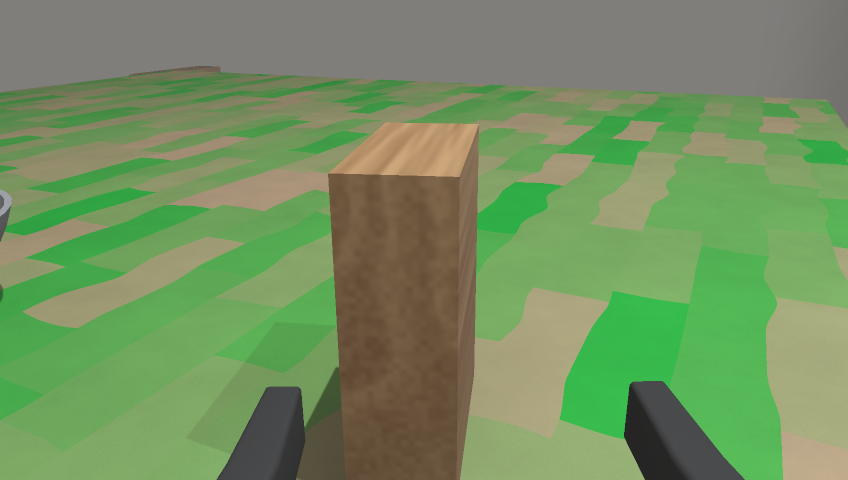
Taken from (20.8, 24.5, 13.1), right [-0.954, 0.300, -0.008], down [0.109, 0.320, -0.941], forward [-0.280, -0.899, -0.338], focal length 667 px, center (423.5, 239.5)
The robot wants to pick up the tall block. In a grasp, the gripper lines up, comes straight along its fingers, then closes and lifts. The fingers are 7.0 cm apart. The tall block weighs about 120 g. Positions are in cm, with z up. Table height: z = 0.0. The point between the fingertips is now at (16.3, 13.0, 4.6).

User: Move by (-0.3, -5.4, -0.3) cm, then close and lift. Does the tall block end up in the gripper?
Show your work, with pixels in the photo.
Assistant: Open fingertips: (287, 318) and (527, 315)
Their height above the table: 4.4 cm
Way in: clear.
The fingers overlap it by 2.8 cm from their tips.
Width at the pads: 3.4 cm
Once gripped, the pads press on it head-on.
Weight: about 120 g
Center of mass: (417, 296)
The pads can hold that.
Answer: Yes.

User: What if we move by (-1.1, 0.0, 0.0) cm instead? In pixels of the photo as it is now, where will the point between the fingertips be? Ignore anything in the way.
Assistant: (510, 404)

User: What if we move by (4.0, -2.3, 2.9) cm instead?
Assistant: (253, 274)

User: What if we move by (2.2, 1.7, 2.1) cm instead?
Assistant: (384, 389)

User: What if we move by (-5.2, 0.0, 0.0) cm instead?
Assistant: (668, 374)

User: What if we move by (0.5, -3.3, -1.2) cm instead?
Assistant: (401, 385)
